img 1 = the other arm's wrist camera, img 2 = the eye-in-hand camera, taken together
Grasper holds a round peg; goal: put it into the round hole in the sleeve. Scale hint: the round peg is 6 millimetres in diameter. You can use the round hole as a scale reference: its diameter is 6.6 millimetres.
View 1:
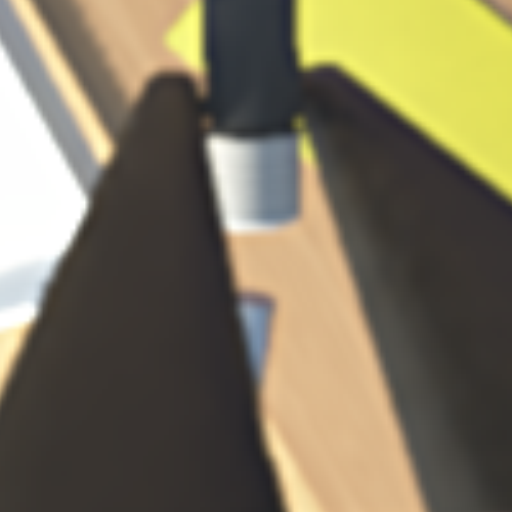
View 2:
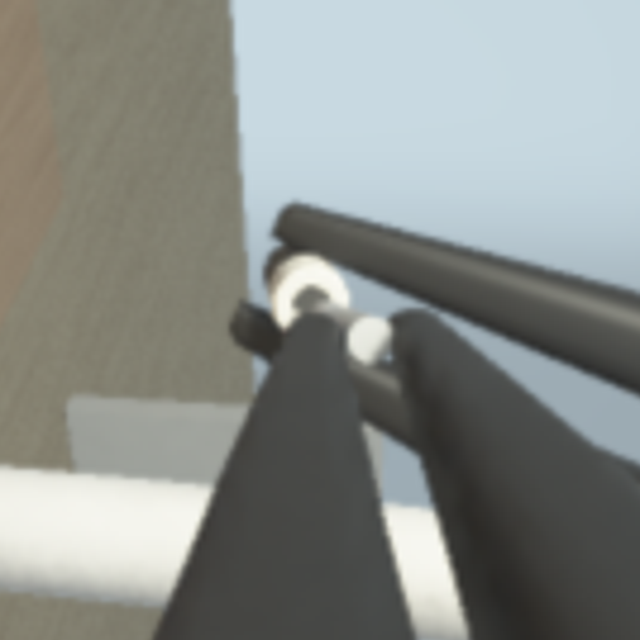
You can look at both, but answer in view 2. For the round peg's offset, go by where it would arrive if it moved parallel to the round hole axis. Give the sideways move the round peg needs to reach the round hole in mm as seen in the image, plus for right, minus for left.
-1 mm

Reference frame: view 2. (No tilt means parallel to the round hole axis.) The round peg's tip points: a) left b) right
a

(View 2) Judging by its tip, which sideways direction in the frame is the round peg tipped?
Left

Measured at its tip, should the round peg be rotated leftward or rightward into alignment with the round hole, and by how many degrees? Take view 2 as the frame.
Rightward, 5°

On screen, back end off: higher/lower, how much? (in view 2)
Higher, 7°

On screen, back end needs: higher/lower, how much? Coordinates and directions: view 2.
Lower, 7°

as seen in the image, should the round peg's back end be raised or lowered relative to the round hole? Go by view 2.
it should be lowered.
